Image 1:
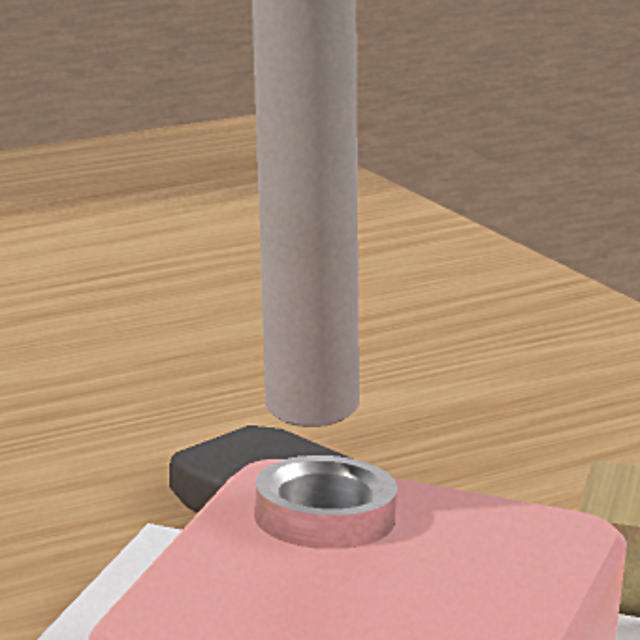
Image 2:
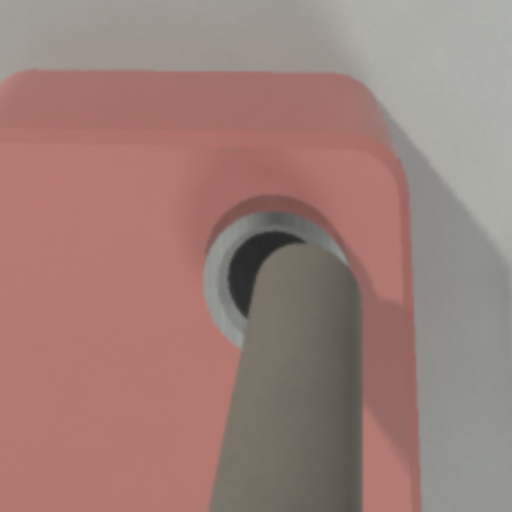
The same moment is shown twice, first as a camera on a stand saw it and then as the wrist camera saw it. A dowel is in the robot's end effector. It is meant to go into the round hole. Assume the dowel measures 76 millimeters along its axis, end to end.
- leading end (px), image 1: [312, 408]
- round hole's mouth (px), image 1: [326, 484]
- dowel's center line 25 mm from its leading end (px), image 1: [309, 242]
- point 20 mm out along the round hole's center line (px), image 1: [333, 351]
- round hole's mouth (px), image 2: [277, 286]
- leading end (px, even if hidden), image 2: [308, 294]
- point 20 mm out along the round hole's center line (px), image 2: [282, 373]
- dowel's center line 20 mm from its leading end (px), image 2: [299, 383]
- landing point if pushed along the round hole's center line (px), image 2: [303, 258]
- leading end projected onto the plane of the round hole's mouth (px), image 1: [309, 470]
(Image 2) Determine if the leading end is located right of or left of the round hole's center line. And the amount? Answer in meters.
right, 0.0038 m
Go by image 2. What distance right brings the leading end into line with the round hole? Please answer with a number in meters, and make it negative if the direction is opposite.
-0.0038
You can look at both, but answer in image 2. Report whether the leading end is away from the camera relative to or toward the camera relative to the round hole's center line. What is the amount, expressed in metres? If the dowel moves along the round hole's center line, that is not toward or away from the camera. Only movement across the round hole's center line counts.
toward, 0.0036 m
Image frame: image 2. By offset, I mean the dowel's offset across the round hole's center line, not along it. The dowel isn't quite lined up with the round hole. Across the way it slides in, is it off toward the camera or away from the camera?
toward
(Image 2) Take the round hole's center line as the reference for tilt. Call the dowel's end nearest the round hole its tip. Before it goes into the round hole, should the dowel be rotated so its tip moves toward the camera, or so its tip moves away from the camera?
It should be rotated so its tip moves toward the camera.
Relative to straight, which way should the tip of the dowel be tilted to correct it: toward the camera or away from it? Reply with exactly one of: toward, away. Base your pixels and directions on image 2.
toward
